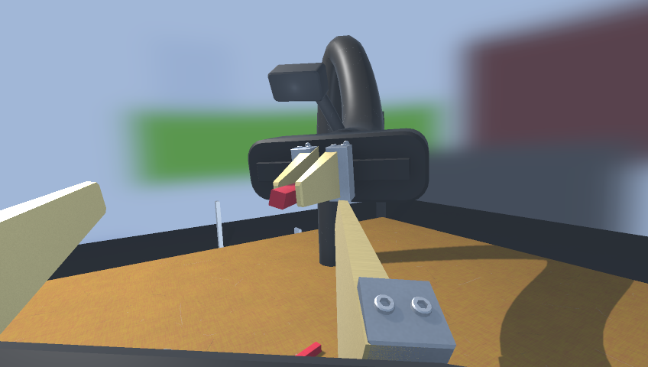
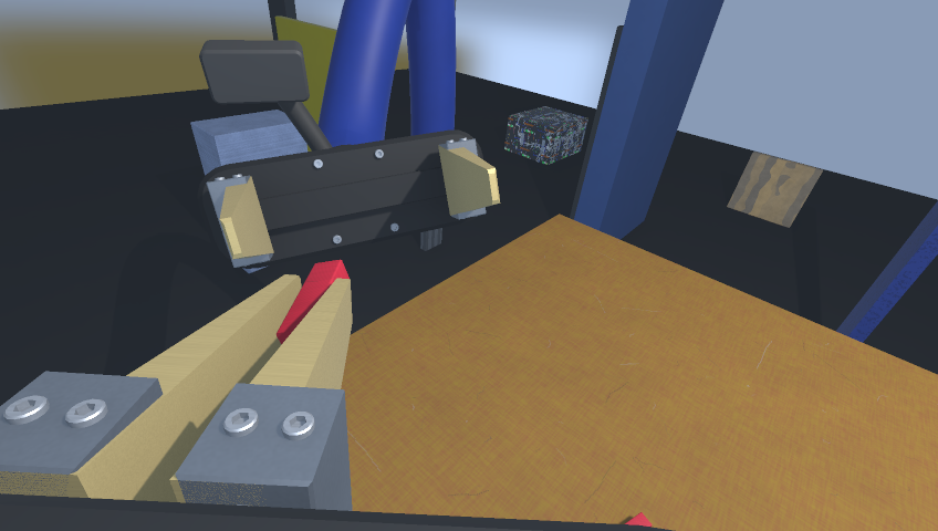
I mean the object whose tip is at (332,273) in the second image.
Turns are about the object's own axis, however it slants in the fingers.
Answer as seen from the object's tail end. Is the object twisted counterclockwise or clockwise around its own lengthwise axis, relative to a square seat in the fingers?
Counterclockwise
